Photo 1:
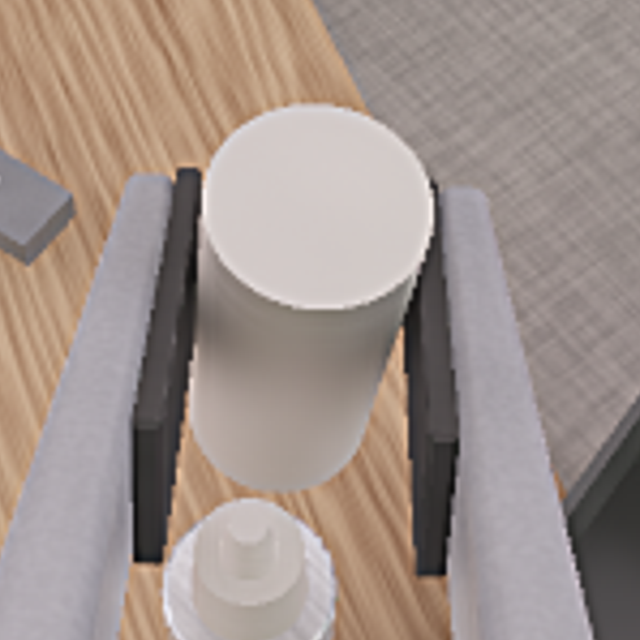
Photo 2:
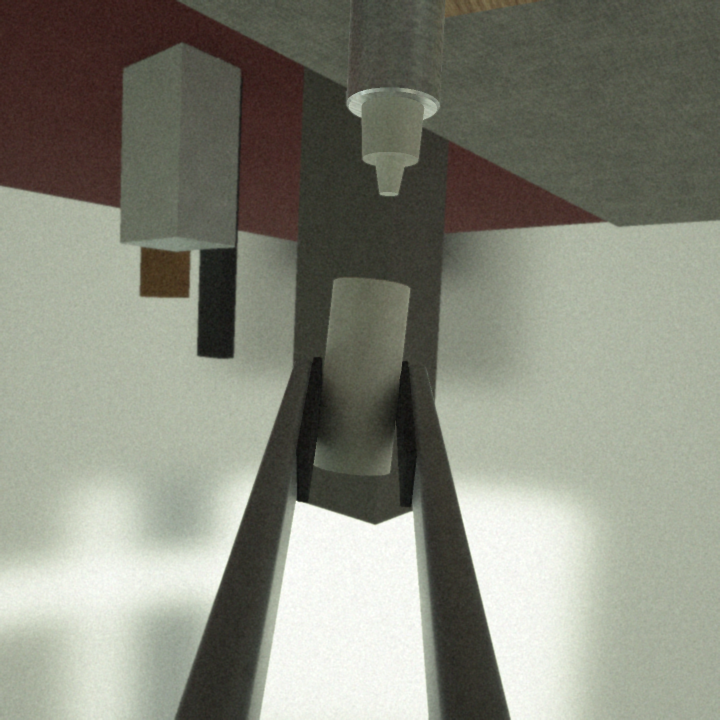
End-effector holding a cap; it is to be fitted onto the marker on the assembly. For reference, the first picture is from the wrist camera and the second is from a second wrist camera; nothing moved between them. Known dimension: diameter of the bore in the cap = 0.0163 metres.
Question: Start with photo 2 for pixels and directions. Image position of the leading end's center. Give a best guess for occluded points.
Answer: (372, 284)
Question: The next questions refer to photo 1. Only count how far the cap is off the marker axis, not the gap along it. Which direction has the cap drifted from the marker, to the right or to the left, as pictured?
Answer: It has drifted to the right.
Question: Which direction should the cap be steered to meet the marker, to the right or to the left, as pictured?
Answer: It should be steered to the left.
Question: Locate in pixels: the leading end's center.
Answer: (278, 407)
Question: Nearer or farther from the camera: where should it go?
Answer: nearer
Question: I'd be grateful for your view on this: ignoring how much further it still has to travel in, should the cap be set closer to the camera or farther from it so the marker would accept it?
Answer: closer
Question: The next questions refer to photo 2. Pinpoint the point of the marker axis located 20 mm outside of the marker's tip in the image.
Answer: (384, 277)
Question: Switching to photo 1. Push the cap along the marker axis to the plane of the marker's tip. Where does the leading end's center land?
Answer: (276, 485)
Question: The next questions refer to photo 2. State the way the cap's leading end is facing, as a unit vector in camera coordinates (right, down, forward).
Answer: [0.11, -0.99, 0.01]
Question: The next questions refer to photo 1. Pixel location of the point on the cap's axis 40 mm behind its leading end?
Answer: (311, 238)
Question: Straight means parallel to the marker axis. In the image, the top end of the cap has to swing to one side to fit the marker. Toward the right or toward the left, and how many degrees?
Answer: Toward the left, 4°
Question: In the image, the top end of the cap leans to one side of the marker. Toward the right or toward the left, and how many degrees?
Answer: Toward the right, 4°
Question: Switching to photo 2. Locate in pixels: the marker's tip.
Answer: (388, 194)
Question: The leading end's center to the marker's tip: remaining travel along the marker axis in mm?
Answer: 21 mm
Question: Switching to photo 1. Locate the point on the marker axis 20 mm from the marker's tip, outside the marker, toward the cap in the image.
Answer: (248, 454)
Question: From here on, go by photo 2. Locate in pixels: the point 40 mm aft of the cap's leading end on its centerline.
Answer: (354, 442)
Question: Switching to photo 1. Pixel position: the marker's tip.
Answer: (248, 525)
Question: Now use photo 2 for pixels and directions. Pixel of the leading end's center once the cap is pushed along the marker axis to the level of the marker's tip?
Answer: (376, 197)
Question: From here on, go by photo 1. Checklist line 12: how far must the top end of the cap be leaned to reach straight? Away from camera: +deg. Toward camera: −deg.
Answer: 4°
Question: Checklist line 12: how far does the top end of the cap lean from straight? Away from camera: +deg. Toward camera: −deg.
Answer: -4°
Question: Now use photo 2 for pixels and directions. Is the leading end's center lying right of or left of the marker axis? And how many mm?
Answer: Left, 3 mm
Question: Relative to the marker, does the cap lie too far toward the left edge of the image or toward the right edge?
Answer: It lies too far toward the left edge.
